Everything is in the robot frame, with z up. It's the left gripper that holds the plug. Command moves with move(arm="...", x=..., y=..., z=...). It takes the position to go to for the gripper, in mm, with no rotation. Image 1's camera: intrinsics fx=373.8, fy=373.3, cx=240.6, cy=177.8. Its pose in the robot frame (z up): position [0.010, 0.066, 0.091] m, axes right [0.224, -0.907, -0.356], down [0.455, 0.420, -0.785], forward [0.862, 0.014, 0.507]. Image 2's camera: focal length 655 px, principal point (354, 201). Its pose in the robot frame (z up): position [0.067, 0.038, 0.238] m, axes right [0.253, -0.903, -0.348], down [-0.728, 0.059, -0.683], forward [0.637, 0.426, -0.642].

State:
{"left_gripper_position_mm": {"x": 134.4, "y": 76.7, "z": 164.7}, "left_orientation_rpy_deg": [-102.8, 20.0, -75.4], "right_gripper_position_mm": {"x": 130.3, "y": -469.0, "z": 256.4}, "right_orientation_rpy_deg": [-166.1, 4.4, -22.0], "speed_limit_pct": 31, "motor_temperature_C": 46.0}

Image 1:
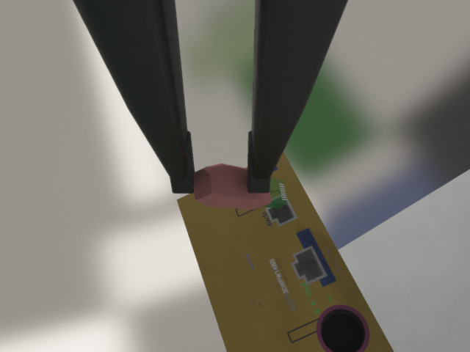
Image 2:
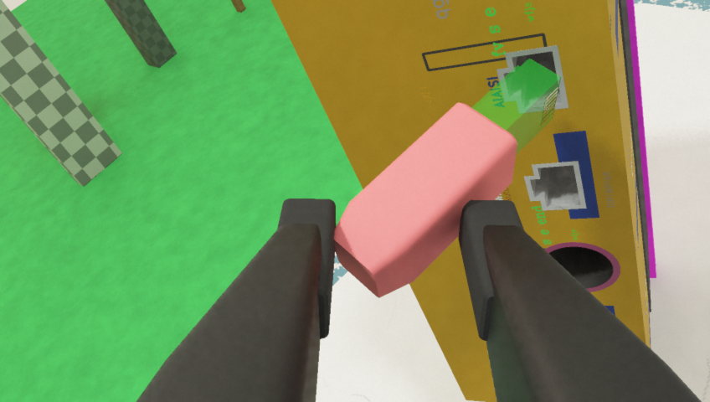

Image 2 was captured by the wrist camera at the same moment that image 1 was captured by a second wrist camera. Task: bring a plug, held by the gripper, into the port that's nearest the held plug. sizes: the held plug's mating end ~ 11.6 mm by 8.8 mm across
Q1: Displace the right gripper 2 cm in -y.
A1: move(arm="right", x=130.3, y=-489.0, z=256.4)
